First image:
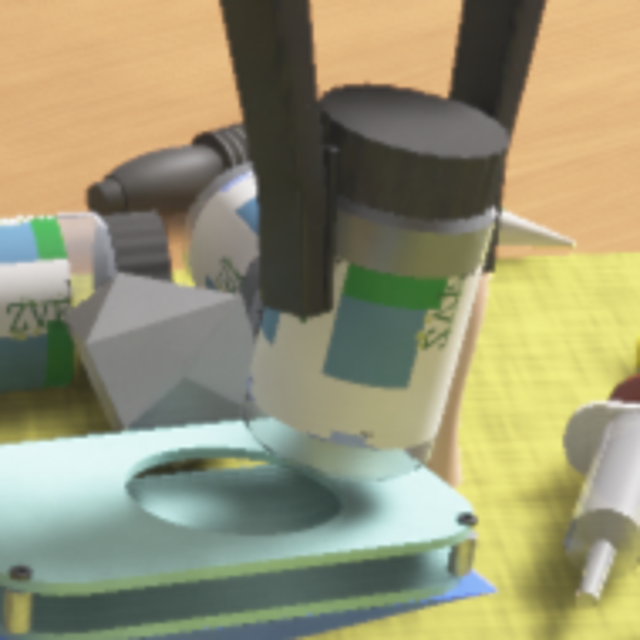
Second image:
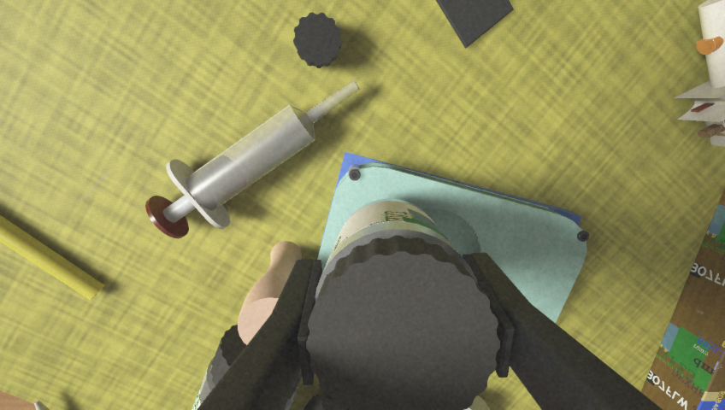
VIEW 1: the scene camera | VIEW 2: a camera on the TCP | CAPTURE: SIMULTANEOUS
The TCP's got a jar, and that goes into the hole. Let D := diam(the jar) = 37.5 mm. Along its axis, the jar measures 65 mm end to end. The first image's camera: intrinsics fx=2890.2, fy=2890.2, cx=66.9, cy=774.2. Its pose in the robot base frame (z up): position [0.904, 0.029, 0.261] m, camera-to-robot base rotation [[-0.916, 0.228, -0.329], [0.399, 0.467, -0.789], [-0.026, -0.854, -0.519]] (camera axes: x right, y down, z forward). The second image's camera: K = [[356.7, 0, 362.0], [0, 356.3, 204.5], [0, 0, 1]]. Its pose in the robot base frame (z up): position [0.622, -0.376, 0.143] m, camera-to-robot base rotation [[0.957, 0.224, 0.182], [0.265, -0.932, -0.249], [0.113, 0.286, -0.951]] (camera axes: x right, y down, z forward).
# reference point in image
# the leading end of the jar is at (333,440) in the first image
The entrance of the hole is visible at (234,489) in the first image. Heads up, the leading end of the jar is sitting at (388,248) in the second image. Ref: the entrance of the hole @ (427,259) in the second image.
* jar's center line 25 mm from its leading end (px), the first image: (363,322)
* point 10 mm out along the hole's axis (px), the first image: (239,441)
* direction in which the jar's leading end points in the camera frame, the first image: [-0.18, 0.83, 0.52]
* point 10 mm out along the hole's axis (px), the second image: (433,270)
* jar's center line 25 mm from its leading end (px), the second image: (392,271)
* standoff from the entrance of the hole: 10.0 mm
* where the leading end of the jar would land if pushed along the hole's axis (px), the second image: (386,238)
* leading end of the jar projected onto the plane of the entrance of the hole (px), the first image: (328,488)

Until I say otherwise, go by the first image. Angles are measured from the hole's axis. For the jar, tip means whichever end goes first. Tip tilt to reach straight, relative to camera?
3° toward the camera.

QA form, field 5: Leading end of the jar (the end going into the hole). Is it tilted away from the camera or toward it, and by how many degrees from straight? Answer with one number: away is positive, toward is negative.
3°

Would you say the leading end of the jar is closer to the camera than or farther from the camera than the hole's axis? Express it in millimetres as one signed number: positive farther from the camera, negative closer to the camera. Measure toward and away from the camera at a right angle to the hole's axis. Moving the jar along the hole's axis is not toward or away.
5.5

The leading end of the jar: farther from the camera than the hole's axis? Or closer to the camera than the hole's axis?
farther
